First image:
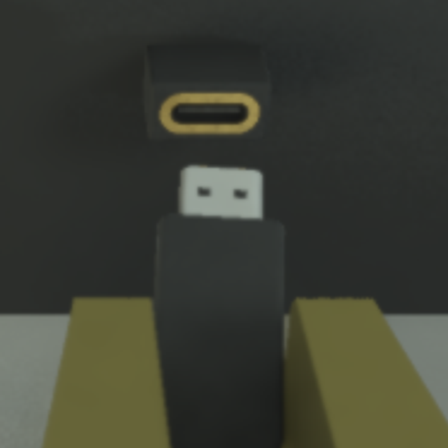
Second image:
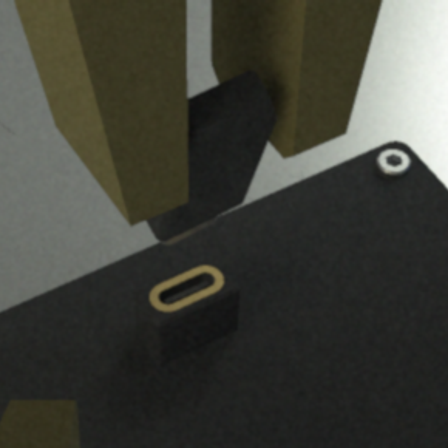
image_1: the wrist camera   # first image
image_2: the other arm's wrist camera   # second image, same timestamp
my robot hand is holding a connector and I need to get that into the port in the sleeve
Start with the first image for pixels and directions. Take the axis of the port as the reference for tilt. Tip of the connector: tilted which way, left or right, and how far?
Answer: 10° to the right
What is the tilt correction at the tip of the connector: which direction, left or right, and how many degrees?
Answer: Left, 10°
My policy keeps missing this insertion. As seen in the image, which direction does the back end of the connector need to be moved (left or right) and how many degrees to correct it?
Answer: Right, 10 degrees
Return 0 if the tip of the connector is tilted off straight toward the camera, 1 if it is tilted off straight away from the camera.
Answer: 0
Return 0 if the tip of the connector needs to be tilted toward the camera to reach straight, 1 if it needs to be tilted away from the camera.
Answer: 1
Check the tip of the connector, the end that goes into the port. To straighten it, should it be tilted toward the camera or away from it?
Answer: Away from it
